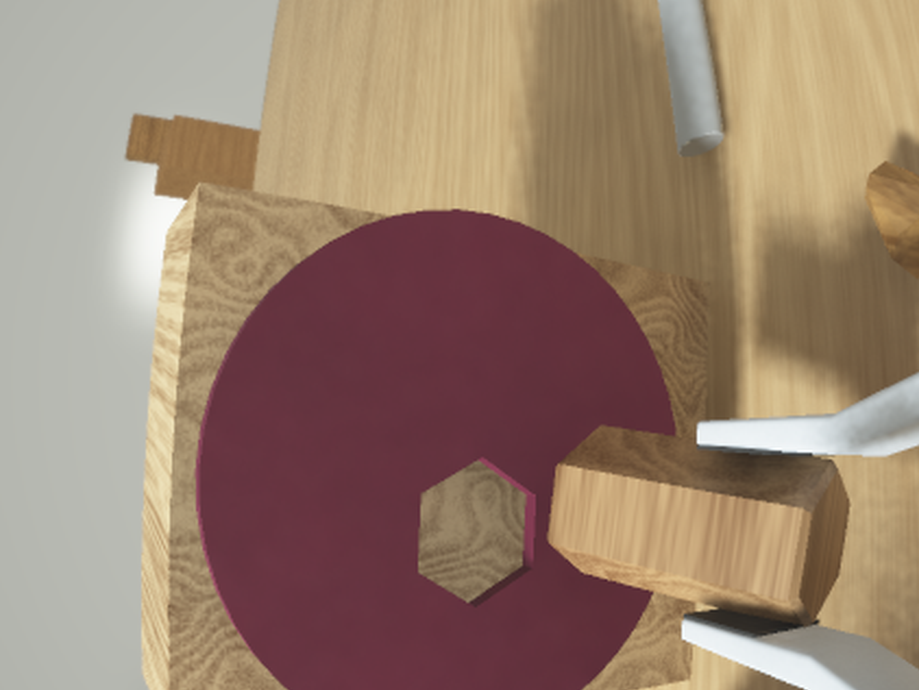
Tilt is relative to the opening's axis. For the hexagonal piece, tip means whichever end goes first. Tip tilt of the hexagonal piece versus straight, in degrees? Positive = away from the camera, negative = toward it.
-21°

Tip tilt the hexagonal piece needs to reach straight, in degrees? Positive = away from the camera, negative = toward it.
+21°

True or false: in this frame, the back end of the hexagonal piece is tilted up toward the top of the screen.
False

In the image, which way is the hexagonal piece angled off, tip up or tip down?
Tip up

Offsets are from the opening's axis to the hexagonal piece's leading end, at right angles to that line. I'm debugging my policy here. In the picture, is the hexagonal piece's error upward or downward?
Upward

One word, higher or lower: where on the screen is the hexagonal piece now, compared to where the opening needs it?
higher

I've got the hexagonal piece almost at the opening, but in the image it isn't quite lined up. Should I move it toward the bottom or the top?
bottom

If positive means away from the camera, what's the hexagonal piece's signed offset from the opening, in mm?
+14.7 mm

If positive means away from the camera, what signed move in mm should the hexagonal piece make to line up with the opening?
-14.7 mm
